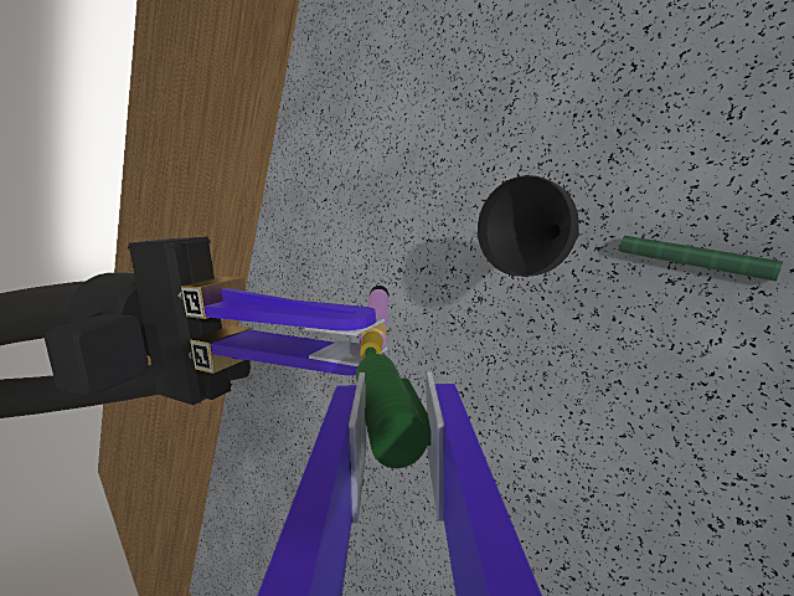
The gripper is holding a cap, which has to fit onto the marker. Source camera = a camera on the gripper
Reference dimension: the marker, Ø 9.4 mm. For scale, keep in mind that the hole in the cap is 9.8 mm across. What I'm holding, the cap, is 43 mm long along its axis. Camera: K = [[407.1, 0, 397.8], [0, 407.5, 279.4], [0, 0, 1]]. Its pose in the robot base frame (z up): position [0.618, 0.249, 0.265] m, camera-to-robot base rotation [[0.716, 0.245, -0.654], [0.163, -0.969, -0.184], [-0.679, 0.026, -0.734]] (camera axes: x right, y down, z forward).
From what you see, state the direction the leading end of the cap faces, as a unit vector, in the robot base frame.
[-0.80, -0.08, -0.60]

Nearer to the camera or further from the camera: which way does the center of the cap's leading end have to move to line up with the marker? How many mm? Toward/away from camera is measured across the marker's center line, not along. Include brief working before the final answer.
Leading end at (375,373), marker at (369,360)
Gap along the axis ≈ 16.9 mm
Pushed straight on, it lands at (377,354)
Its miss has a component of 7.4 px nearer to the camera
Scale that way ≈ 2.53 px/mm
Offset = 7.4 / 2.53 = 2.9 mm
Answer: 2.9 mm further

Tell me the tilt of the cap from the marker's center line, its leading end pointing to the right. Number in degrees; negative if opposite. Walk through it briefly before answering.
Leading end at (375,373)
30 mm back along its center line: (390,414)
If it were straight, that would be at (371,421)
The difference has a component of 18.4 px to the right
At about 3.84 px/mm, that's 18.4 / 3.84 = 4.8 mm
Its rear end leans asin(4.8 / 30) = 9° that way, so its leading end points to the left
Answer: -9

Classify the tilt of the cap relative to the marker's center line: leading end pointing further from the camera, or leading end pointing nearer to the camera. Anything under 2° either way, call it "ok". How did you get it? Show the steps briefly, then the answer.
Leading end at (375,373)
30 mm back along its center line: (390,414)
If it were straight, that would be at (371,421)
The difference has a component of 7.5 px nearer to the camera
At about 3.53 px/mm, that's 7.5 / 3.53 = 2.1 mm
Its rear end leans asin(2.1 / 30) = 4° that way, so its leading end points further from the camera
Answer: Further

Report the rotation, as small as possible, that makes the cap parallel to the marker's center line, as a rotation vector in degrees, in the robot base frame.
[3, -9, -3]

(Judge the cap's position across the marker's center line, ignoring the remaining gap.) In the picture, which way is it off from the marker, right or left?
right

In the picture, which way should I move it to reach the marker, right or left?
left

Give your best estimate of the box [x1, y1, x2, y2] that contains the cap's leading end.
[355, 353, 395, 392]

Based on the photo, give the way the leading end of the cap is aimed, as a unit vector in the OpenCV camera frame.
[-0.18, -0.14, 0.97]

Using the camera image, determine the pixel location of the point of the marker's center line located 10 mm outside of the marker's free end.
(367,371)
